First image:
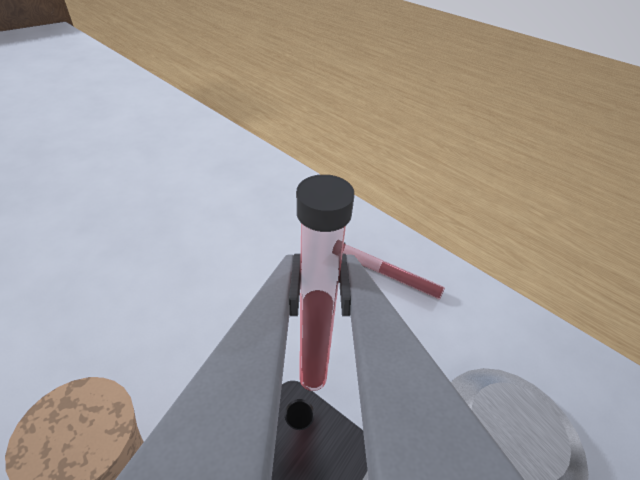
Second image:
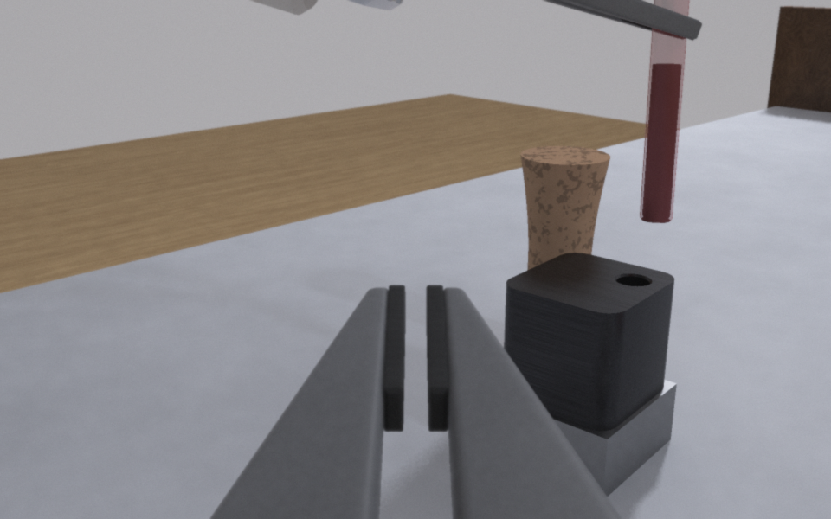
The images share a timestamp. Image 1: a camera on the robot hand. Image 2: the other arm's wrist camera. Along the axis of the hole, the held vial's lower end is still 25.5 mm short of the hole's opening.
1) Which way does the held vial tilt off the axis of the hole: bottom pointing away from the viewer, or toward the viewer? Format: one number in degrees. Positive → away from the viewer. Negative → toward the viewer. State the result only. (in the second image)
-2
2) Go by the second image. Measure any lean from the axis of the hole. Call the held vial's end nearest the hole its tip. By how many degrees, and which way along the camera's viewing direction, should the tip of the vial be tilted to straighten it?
2° away from the camera
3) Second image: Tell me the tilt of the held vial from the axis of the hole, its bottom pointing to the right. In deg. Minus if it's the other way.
1
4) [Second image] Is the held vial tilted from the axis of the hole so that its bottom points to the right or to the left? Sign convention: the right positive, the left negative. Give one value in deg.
1
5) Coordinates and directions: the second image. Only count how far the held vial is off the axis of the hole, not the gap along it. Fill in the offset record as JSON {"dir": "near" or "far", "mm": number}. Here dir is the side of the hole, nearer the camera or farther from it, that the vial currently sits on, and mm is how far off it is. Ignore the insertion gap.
{"dir": "near", "mm": 3}
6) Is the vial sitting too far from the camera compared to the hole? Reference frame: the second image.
No
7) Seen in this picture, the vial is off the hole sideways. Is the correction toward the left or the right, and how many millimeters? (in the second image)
Toward the left, 6 mm
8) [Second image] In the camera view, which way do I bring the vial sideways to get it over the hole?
To the left
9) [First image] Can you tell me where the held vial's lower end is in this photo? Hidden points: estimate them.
[313, 378]
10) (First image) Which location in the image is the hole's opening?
[299, 414]
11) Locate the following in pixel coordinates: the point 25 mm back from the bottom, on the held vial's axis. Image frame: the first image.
[315, 349]
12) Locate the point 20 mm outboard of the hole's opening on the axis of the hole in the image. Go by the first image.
[301, 396]
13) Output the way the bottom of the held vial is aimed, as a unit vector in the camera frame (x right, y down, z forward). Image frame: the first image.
[-0.04, 0.70, 0.71]
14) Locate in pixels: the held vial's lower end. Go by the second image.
[655, 219]
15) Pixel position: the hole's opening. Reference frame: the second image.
[633, 279]
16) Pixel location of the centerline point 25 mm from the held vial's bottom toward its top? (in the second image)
[660, 152]
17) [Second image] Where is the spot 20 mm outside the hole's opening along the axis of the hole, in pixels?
[637, 230]
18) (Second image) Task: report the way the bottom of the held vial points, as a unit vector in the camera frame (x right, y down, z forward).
[0.01, 0.96, 0.29]
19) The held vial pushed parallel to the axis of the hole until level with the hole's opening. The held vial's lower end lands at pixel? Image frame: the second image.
[649, 284]
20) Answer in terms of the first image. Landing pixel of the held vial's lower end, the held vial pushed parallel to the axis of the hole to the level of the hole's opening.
[309, 402]
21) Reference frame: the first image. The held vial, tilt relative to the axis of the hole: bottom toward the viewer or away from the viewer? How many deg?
1° away
